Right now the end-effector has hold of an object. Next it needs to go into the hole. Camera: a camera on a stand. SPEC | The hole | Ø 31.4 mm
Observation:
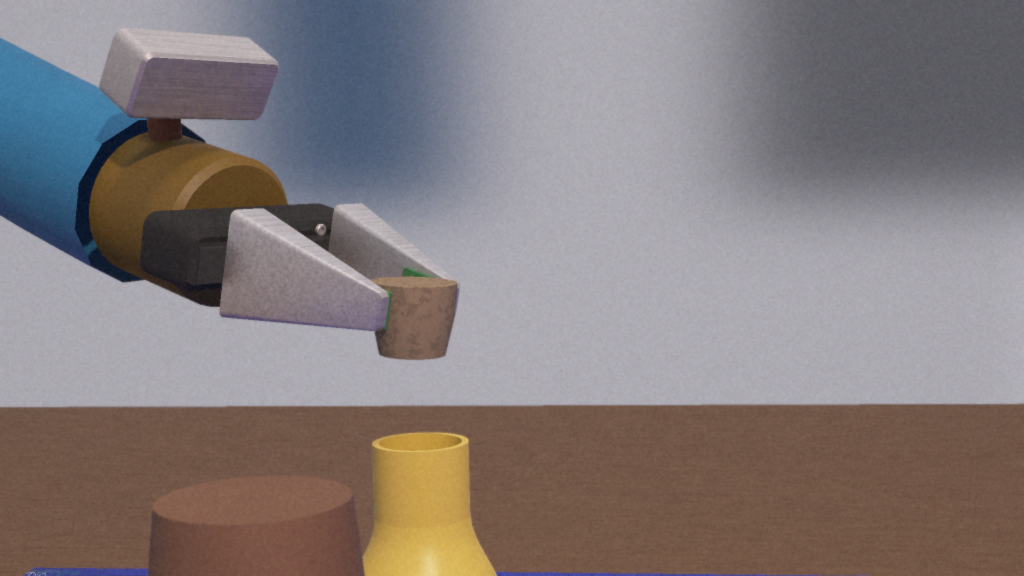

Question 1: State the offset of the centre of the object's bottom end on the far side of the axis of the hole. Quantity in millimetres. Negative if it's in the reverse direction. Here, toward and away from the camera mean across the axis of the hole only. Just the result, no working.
-2

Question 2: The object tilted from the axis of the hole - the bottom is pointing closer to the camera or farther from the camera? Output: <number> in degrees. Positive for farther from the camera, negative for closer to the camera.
2

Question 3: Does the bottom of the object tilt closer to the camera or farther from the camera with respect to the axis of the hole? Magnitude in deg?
2° farther

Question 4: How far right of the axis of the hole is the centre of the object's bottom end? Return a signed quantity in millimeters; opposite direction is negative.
-2

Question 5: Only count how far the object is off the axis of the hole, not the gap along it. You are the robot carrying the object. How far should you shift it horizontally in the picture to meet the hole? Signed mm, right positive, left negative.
+2 mm

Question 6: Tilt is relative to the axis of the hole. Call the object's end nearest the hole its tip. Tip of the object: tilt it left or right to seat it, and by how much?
Right by 3°

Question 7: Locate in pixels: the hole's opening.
(420, 441)

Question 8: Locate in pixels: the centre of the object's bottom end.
(412, 353)

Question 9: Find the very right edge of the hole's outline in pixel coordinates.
(462, 440)

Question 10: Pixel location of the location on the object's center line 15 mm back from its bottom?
(413, 314)

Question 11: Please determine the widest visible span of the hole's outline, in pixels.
83

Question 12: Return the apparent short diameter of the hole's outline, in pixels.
17

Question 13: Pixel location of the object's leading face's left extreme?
(378, 353)

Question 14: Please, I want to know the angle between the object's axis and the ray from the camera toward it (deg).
80

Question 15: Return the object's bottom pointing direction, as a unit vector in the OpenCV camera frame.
[-0.03, 0.99, 0.13]

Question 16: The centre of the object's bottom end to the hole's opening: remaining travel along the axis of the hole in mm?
34 mm

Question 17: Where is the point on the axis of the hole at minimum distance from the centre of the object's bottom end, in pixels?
(418, 352)

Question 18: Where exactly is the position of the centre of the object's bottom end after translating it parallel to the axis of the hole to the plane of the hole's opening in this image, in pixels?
(414, 443)
